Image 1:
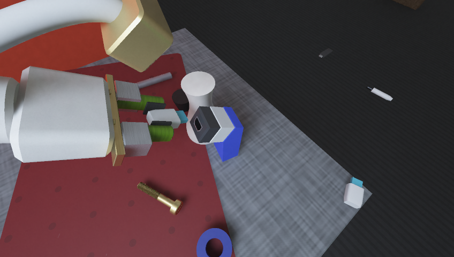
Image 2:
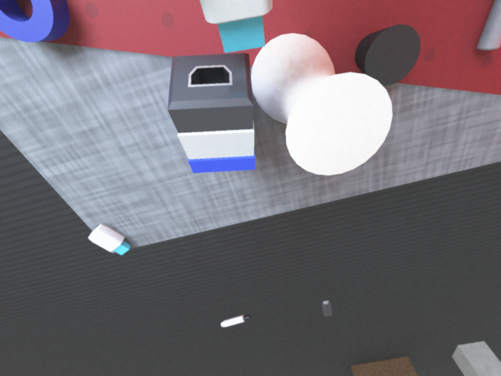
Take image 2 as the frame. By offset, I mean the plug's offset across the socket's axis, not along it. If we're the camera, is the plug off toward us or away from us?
away from us
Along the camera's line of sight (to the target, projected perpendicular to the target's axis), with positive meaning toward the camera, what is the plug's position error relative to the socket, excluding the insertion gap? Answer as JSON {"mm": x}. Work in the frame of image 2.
{"mm": -2.9}
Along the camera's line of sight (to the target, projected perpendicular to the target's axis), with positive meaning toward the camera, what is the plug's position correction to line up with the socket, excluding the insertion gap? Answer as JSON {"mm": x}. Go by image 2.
{"mm": 2.9}
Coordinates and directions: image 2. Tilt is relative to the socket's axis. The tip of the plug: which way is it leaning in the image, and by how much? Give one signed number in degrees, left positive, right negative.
-8°
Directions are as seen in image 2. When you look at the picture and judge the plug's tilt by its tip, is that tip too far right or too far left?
The tip is too far right.
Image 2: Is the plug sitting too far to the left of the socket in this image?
No
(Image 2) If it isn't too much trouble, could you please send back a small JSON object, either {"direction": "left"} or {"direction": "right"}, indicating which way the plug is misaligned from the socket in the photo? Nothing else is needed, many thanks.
{"direction": "right"}
